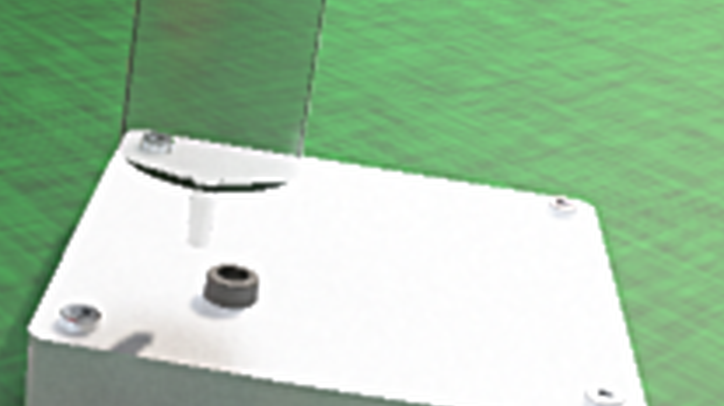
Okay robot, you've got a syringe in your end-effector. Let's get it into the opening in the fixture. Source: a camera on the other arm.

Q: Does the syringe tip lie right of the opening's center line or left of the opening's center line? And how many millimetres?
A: left, 5.0 mm
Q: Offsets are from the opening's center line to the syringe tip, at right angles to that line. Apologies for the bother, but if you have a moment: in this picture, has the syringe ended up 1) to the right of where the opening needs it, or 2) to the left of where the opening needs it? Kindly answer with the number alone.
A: 2
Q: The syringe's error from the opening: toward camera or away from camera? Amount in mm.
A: Toward camera, 3.5 mm.
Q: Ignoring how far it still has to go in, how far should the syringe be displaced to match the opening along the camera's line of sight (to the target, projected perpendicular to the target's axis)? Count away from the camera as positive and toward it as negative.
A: +3.5 mm
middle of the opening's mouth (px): [233, 273]
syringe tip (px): [197, 243]
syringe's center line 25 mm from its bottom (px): [223, 54]
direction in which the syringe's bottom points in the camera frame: [-0.17, 0.94, 0.30]
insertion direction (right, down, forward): [-0.17, 0.94, 0.30]
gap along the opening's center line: 5.3 mm
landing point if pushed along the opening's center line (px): [193, 280]
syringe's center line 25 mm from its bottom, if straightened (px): [223, 54]
